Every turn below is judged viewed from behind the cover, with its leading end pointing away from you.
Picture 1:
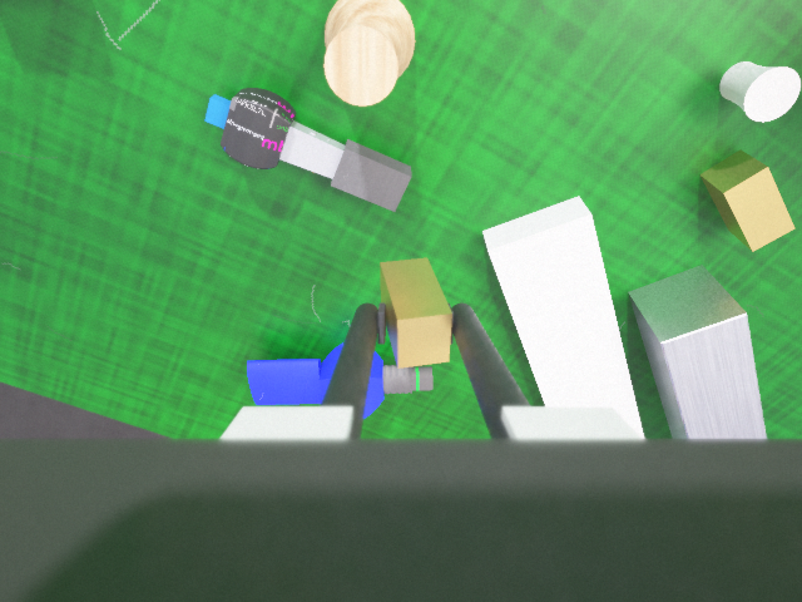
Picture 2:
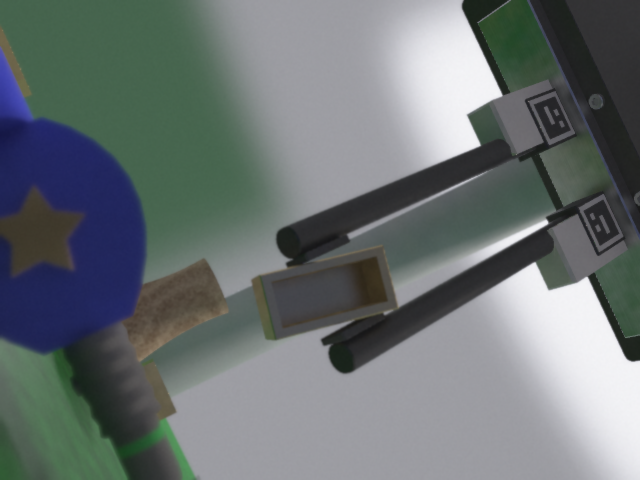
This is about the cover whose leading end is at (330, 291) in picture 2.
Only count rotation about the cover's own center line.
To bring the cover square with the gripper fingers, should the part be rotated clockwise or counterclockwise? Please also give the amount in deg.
11.0° clockwise
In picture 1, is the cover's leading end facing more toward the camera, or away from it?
away
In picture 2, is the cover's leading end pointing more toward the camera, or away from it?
toward
